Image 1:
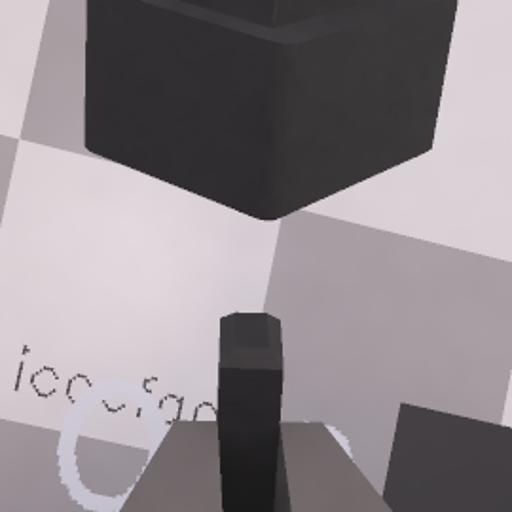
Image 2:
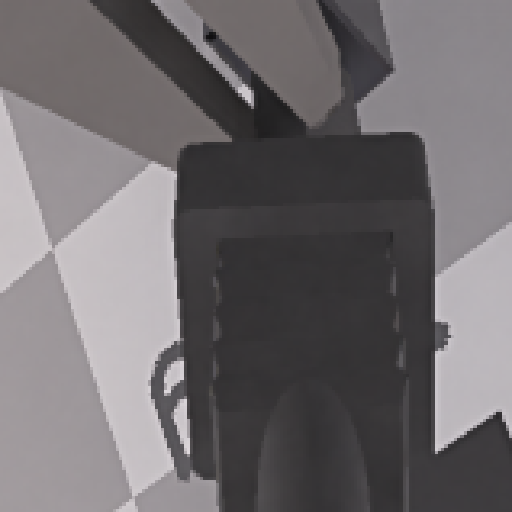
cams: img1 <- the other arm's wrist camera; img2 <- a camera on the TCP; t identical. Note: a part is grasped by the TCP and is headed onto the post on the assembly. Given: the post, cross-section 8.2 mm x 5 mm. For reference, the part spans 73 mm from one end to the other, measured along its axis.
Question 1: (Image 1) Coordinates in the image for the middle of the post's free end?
[251, 329]

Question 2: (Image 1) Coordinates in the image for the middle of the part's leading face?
[261, 149]

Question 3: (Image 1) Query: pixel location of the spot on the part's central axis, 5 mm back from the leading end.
[268, 79]

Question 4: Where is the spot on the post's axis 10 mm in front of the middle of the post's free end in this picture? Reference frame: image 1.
[258, 213]

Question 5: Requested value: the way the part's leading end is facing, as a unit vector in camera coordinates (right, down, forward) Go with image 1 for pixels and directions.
[-0.07, 0.82, 0.56]

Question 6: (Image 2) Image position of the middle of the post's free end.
[319, 211]

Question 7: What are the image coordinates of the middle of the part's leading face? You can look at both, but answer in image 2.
[305, 271]

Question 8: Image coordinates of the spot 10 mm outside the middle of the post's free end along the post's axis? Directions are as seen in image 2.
[326, 265]

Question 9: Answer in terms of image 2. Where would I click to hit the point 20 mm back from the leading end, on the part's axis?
[310, 411]

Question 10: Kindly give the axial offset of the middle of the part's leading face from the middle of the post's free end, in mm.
16.1

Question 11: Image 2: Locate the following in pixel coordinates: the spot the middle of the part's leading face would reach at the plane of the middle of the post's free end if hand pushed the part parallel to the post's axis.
[296, 184]

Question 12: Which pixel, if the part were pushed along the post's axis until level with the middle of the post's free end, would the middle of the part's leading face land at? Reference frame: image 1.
[250, 347]

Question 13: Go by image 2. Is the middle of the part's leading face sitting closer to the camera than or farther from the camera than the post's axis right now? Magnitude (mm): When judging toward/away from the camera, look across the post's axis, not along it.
2.4 mm closer

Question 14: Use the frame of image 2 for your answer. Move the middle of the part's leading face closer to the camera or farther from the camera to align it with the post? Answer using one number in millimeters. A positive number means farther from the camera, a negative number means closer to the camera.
2.4

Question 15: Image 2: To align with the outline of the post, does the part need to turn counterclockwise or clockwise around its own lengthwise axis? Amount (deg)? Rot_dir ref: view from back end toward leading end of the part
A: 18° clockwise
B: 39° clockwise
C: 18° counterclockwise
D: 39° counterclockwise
D

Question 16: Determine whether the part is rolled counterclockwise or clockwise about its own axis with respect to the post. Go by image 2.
Clockwise

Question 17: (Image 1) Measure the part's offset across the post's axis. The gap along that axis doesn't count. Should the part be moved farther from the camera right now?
Yes

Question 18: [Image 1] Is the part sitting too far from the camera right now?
No
